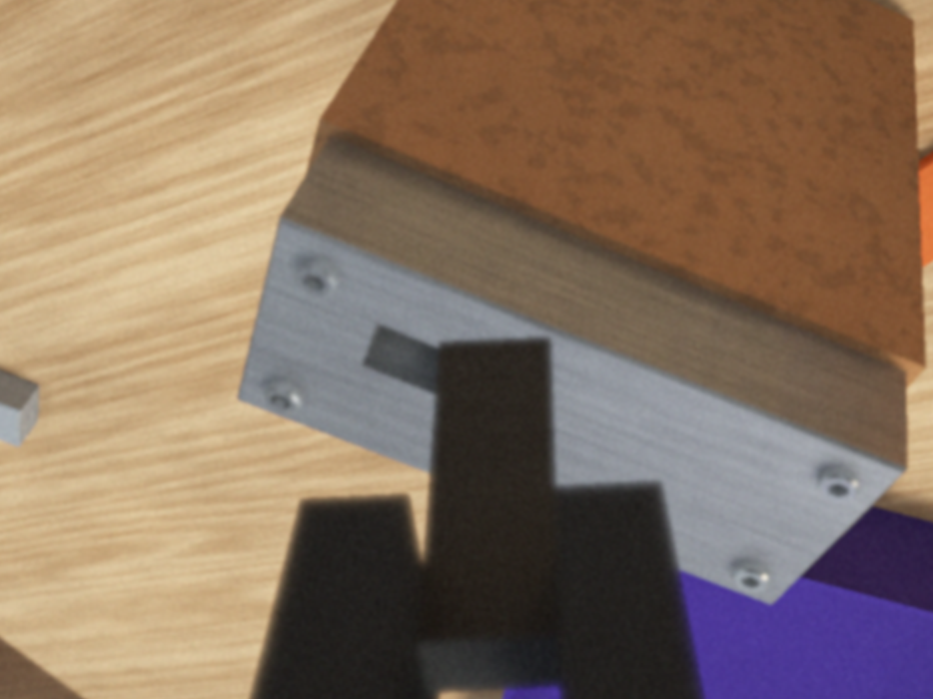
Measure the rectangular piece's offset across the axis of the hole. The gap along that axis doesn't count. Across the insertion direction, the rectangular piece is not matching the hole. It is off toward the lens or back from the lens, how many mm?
Toward the lens, 22.9 mm.
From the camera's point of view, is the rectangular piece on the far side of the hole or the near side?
The near side
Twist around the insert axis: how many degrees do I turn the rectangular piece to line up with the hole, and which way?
20.3°, clockwise
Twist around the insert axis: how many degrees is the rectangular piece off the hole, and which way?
20.3°, counterclockwise
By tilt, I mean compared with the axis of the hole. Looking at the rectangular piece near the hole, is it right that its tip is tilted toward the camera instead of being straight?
No
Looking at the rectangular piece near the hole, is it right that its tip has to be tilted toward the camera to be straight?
Yes
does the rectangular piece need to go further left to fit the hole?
yes
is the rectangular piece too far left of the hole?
no
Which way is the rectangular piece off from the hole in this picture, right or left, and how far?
Right, 7.9 mm
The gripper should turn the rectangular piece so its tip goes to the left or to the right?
So the tip goes to the right.
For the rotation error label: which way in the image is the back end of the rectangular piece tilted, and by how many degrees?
Right, 13.4°
